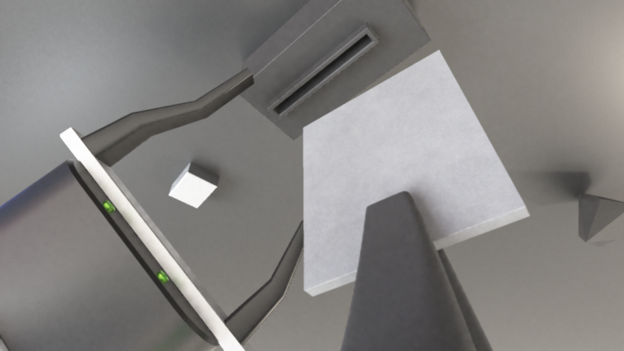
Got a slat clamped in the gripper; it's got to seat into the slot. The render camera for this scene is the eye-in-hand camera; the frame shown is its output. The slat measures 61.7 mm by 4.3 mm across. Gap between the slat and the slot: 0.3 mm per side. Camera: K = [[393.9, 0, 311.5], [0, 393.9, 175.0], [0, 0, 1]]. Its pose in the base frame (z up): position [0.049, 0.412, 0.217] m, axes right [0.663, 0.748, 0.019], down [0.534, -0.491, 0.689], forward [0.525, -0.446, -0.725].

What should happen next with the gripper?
Turn the slat 7° counterclockwise, as seen from its back end. Move the slat 21 mm left and 12 mm away from the camera. Then slide it straight in.
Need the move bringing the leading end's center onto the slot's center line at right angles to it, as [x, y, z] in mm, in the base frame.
[-0.6, -23.8, 0.0]
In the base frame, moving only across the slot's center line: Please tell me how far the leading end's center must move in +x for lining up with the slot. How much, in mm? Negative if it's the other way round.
-1
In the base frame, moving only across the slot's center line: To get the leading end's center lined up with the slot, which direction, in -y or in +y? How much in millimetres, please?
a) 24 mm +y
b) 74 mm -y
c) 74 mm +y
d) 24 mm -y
d
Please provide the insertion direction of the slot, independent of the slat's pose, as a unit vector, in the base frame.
[0.00, 0.00, -1.00]
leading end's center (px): (368, 95)
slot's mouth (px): (319, 77)
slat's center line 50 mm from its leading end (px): (388, 182)
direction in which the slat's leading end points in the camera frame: [-0.02, -0.69, 0.72]
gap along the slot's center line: 41 mm
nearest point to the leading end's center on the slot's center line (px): (322, 126)
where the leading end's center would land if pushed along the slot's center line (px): (358, 48)
